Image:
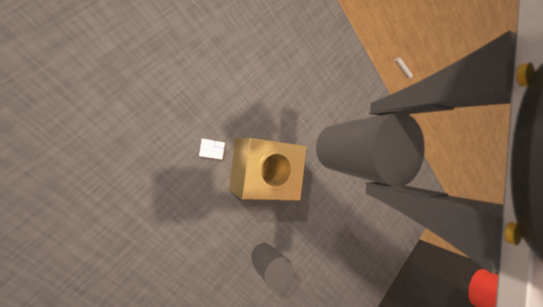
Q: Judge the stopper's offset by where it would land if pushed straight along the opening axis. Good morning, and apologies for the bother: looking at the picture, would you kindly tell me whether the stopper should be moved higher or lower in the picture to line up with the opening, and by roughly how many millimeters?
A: Lower, by 21 mm

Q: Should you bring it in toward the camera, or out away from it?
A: Out away from it

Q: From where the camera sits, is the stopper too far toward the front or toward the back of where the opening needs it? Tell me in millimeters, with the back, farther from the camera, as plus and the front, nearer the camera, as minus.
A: -9 mm

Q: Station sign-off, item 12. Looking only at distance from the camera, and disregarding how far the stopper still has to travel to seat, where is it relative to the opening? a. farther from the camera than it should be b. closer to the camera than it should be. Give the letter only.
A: b
